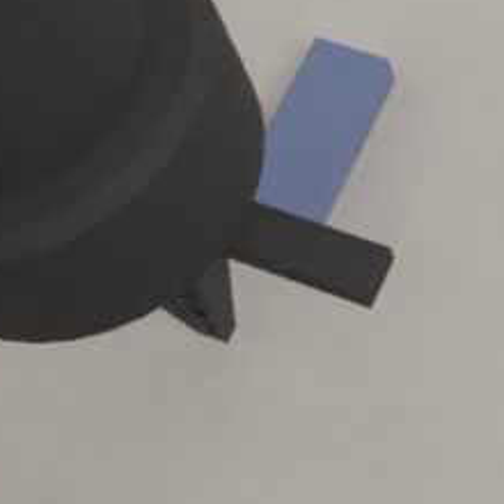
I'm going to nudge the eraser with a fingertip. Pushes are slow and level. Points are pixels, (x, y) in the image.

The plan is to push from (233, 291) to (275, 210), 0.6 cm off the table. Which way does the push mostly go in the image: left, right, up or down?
up

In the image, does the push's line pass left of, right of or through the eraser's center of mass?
Through it

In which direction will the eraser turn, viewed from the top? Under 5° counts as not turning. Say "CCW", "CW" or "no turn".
no turn
